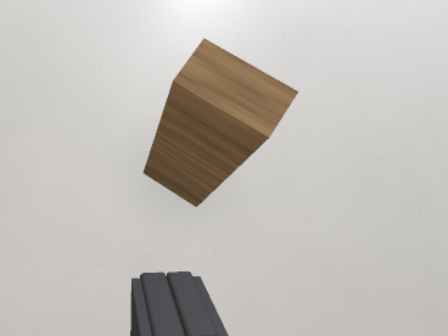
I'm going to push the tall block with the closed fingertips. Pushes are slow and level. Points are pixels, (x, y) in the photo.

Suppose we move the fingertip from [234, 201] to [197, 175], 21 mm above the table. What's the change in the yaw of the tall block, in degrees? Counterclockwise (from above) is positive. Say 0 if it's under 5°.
0
